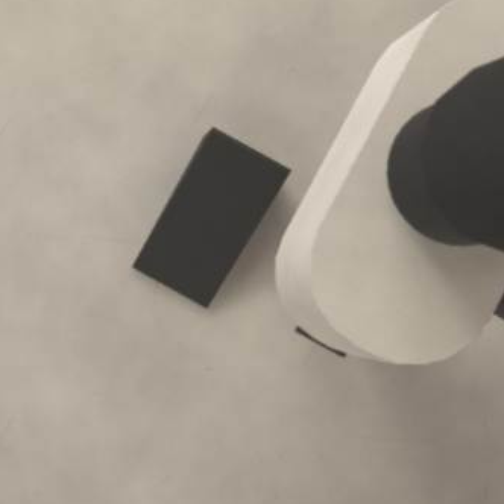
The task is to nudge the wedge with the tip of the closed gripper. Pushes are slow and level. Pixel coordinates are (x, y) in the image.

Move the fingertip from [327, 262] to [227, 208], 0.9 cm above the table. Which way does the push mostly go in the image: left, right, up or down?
left

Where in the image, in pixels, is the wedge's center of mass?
[218, 201]

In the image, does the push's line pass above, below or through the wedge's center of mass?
Through it

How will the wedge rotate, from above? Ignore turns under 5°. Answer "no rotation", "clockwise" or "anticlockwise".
no rotation
